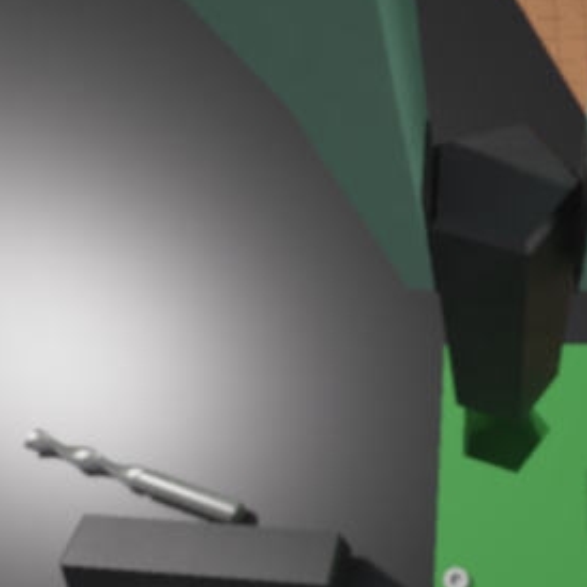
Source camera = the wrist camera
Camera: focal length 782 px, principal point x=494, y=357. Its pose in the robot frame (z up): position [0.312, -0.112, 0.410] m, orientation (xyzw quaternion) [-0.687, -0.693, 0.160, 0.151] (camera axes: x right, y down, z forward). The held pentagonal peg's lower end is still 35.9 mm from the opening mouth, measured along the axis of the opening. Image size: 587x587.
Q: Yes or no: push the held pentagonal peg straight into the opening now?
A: Yes. It's lined up and straight, so push it straight in.
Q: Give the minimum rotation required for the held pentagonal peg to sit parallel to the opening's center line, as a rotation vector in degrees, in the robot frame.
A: [0, 0, 0]
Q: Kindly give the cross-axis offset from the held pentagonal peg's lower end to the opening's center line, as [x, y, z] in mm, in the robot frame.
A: [0.0, -0.1, 0.0]
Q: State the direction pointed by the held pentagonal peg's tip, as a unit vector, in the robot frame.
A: [0.00, 0.00, -1.00]
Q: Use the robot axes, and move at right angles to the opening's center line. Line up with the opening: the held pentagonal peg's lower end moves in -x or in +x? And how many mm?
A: 0.0 mm
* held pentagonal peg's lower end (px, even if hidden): x=502, y=376
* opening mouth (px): x=502, y=429
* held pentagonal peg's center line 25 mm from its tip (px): x=502, y=327
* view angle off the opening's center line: 20°
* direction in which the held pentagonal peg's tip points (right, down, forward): [0.01, 0.43, 0.90]
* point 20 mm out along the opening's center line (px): x=502, y=401
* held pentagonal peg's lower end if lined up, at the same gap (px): x=502, y=376
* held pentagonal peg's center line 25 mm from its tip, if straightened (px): x=502, y=327
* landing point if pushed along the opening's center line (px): x=502, y=429
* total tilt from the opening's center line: 0°
